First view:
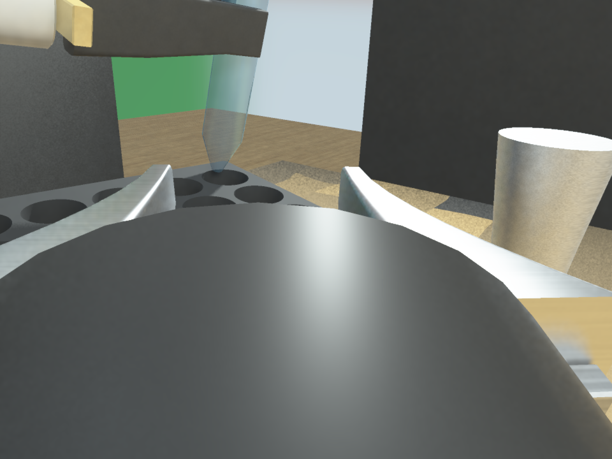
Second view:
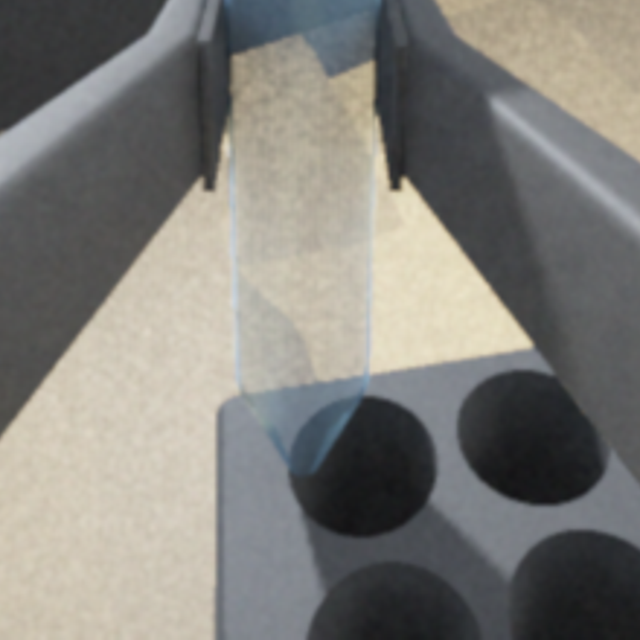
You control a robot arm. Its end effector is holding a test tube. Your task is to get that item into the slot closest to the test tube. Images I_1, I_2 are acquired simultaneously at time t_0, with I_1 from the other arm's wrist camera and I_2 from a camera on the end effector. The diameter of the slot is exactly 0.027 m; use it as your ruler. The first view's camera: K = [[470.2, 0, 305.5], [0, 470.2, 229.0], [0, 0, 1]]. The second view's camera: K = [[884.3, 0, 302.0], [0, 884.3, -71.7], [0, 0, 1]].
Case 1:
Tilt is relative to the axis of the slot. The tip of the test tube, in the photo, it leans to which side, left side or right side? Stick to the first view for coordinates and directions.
left

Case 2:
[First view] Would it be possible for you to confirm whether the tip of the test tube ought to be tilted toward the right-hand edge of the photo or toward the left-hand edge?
It ought to be tilted toward the right-hand edge.

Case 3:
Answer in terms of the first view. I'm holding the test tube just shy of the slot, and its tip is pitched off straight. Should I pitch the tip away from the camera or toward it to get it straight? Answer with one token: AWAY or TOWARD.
TOWARD

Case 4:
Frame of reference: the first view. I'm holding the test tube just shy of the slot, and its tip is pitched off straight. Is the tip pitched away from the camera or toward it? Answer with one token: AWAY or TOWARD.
AWAY

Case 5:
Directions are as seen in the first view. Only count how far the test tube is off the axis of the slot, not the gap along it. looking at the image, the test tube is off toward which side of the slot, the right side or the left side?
the left side

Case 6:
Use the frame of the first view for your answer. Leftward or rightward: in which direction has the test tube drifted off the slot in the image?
Leftward

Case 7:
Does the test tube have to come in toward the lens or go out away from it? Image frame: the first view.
in

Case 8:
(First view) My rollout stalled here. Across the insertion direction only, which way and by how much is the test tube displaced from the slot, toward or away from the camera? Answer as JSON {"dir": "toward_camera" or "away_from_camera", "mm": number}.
{"dir": "away_from_camera", "mm": 9}

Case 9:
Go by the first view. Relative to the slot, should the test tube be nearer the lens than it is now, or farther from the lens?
Nearer
